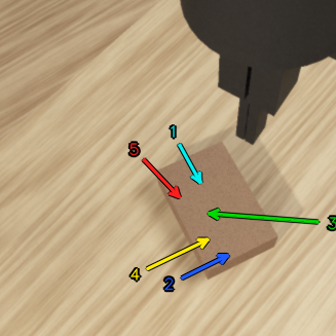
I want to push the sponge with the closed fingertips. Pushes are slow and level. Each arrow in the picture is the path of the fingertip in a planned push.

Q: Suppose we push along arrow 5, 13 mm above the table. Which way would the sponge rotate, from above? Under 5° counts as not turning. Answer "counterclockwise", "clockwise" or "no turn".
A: counterclockwise
